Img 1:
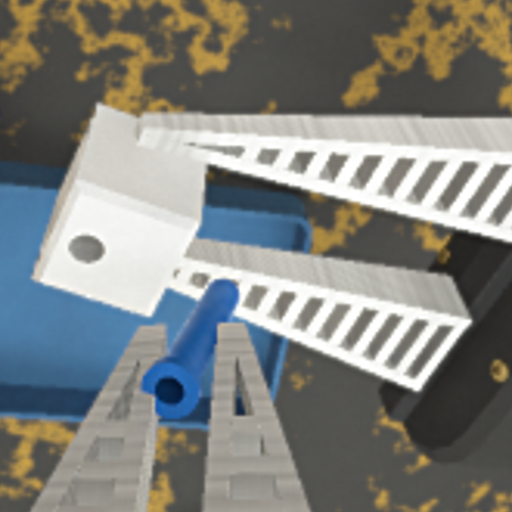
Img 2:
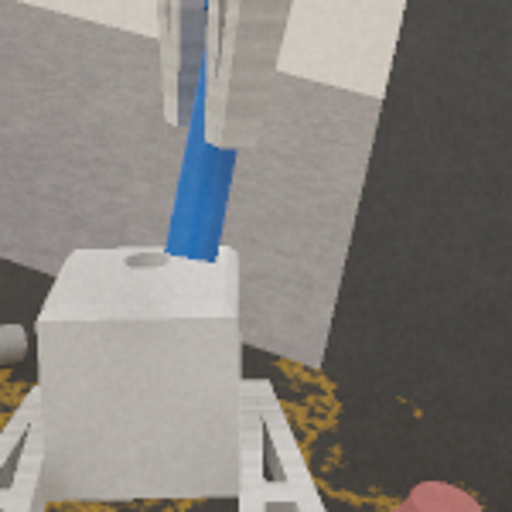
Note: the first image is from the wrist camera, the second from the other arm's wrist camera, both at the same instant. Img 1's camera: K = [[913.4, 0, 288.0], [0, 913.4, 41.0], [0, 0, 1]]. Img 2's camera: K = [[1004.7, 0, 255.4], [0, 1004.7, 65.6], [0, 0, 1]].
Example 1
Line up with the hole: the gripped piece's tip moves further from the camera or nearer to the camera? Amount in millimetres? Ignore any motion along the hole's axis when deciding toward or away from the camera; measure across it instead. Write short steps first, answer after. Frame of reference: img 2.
Img 2: leading end at (190, 257), hole at (146, 260)
Img 1: leading end at (223, 295), hole at (86, 249)
Let g be the gap along the axis, d the offset away from img 2's camera, and s the offset to the right in img 2
s ≈ 5.9 mm
In img 2 it looks 0.0 mm out along the axis: 0.94 g + 0.34 d - 0.01 s = 0.0
In img 1 it looks 26.3 mm across the axis (right is positive): -1.0 d + 0.06 s = 26.3
Solving: g = 9.4 mm, d = -25.9 mm
Answer: further, 25.9 mm

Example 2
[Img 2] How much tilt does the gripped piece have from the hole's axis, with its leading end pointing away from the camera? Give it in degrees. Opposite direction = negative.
-17

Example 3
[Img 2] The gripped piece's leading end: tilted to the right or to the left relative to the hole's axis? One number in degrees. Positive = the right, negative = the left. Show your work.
Leading end at (190, 257)
10 mm back along its center line: (205, 179)
If it were straight, that would be at (187, 180)
The difference has a component of 18.6 px to the right
At about 7.96 px/mm, that's 18.6 / 7.96 = 2.3 mm
Its rear end leans asin(2.3 / 10) = 13° that way, so its leading end points to the left
Answer: -13
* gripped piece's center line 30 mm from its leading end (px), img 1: (176, 378)
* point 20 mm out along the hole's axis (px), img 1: (67, 326)
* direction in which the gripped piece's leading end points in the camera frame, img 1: [0.17, -0.16, 0.97]
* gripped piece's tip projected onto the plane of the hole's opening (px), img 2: (192, 329)
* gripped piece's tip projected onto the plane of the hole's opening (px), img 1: (224, 260)
